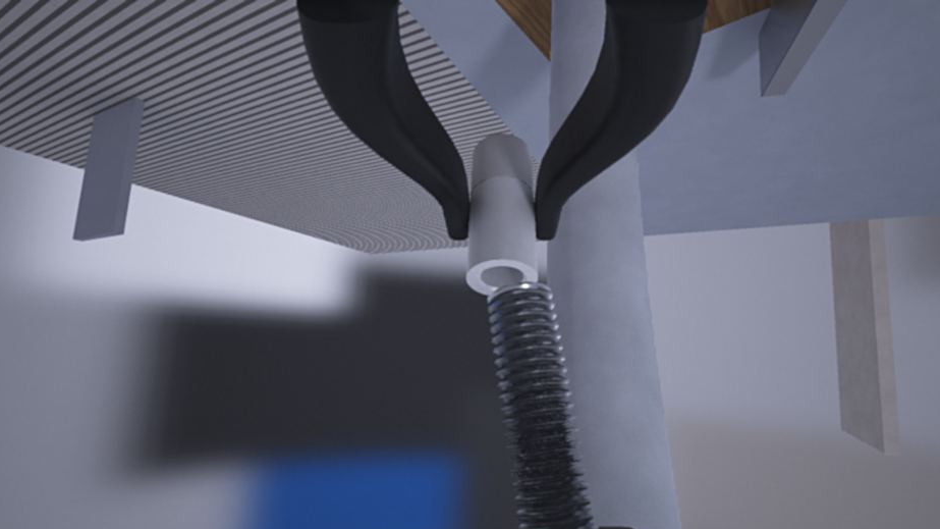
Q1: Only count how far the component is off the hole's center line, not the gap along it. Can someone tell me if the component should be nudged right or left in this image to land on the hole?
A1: It should be nudged left.

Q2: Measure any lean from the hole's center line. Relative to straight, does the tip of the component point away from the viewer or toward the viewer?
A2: toward

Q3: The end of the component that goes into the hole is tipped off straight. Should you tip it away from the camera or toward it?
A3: away

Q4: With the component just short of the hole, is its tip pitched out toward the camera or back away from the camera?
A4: Out toward the camera

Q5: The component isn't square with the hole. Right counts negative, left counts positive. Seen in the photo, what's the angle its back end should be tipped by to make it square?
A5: 8°

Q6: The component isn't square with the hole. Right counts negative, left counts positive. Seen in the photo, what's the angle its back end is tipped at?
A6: -8°

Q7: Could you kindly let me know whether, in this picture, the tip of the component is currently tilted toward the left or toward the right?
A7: The tip is tilted toward the left.

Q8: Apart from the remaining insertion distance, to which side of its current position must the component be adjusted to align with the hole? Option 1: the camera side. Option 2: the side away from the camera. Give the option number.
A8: 2
